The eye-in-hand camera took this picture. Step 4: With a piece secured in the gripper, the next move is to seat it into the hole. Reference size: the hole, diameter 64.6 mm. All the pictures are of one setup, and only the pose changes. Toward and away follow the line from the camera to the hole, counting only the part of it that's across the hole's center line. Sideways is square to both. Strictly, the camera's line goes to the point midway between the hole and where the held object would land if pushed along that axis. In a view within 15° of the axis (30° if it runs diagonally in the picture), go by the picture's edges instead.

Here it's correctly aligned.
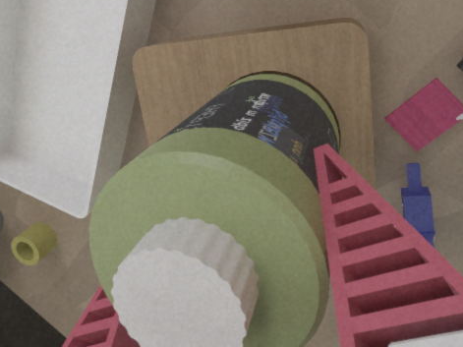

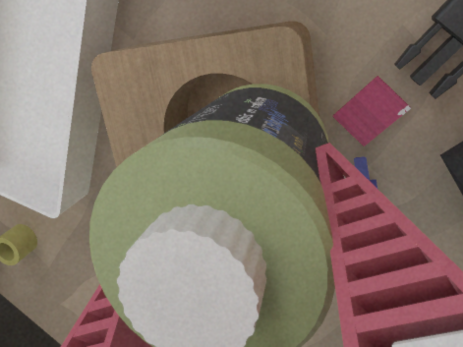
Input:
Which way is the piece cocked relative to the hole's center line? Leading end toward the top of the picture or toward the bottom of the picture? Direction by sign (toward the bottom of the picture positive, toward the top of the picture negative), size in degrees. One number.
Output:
5.0
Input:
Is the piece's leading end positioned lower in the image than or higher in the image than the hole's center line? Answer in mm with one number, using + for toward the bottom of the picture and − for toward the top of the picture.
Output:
2
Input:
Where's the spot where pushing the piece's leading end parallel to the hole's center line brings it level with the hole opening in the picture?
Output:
(264, 143)
